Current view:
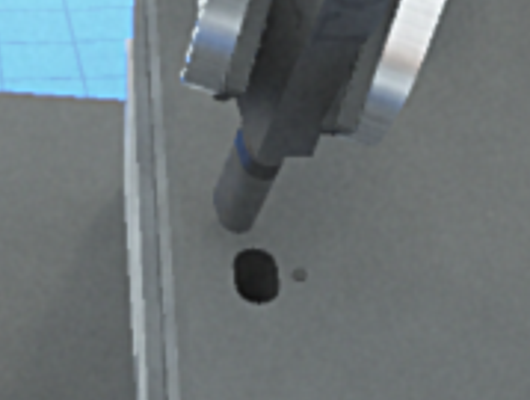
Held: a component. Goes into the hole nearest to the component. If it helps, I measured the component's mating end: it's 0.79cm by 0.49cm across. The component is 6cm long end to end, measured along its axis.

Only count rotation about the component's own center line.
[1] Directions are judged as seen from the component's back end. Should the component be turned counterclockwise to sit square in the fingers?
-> No
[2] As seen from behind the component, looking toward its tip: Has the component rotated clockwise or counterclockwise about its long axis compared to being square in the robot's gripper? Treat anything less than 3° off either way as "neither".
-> Counterclockwise
